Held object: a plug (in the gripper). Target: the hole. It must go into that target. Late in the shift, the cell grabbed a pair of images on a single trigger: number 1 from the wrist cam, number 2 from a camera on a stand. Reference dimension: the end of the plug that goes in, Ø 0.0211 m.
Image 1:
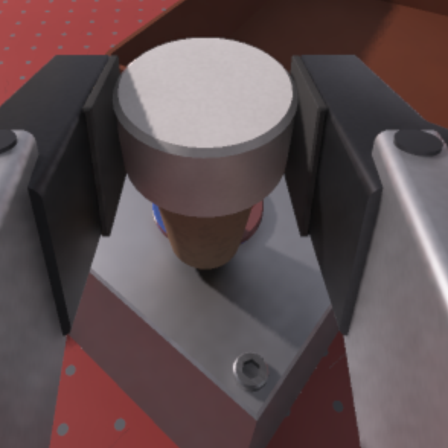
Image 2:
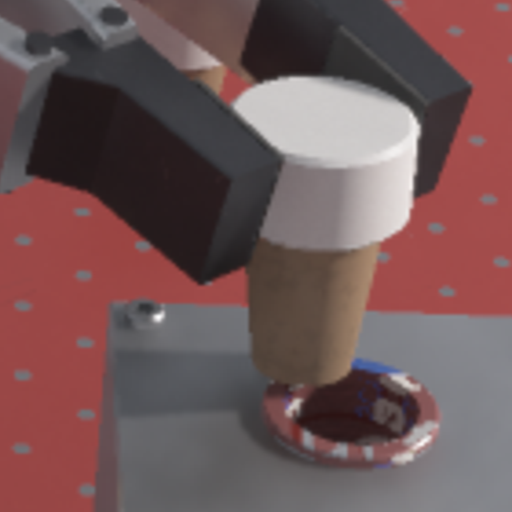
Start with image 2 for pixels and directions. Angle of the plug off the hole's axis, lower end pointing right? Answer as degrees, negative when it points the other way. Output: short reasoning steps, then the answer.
Lower end at (301, 360)
30 mm back along its center line: (315, 195)
If it were straight, that would be at (318, 200)
The difference has a component of 4.0 px left
At about 6.47 px/mm, that's 4.0 / 6.47 = 0.6 mm
Its top leans asin(0.6 / 30) = 1° that way, so its lower end points right
Answer: +1
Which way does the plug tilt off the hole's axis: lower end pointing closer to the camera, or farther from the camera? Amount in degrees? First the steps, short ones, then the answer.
If it were straight, the plug would be seen about 56° from end-on
It's seen about 59° from end-on
Its top leans 59 - 56 = 3° farther from the camera, so its lower end points closer to the camera
Answer: closer, 3°
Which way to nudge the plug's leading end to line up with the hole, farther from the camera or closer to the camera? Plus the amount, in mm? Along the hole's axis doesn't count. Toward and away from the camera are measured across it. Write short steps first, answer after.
Image 2: lower end at (301, 360), hole at (351, 405)
Image 1: lower end at (205, 237), hole at (208, 199)
Let g be the gap along the axis, d the offset away from image 2's camera, and s the offset to the right in image 2
s ≈ -8.7 mm
In image 2 it looks 6.2 mm out along the axis: 0.83 g + 0.56 d + 0.01 s = 6.2
In image 1 it looks -8.5 mm out along the axis: 0.64 g - 0.53 d + 0.55 s = -8.5
Solving: g = 1.6 mm, d = 8.9 mm
Answer: closer, 8.9 mm
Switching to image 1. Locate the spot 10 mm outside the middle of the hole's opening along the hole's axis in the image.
(209, 172)
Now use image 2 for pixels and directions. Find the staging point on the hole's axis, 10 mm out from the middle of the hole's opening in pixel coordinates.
(357, 353)
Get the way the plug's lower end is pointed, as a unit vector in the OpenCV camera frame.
[-0.02, 0.87, 0.49]
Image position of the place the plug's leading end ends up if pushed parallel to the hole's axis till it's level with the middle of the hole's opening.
(300, 368)
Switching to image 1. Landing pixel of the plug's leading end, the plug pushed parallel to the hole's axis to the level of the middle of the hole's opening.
(205, 241)
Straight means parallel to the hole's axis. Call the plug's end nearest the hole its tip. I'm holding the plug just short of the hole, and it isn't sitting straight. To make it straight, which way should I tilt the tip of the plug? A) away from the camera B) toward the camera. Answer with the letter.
B
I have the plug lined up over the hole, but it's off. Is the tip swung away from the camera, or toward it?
Away from the camera.
